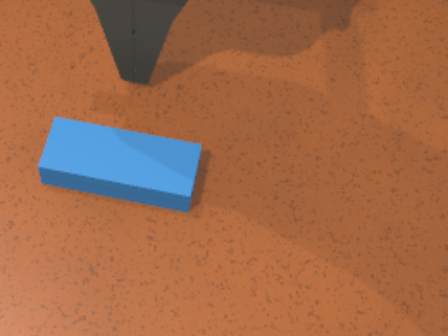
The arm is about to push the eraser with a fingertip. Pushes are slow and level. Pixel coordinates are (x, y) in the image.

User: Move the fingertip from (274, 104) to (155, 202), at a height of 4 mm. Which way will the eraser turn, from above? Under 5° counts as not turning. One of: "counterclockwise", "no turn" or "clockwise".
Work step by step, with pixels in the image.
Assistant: In the image, it goes mostly left.
The center of mass is at (120, 164).
The push's line passes below the center of mass.
Pushing left, below the center of mass, turns it clockwise.
Answer: clockwise
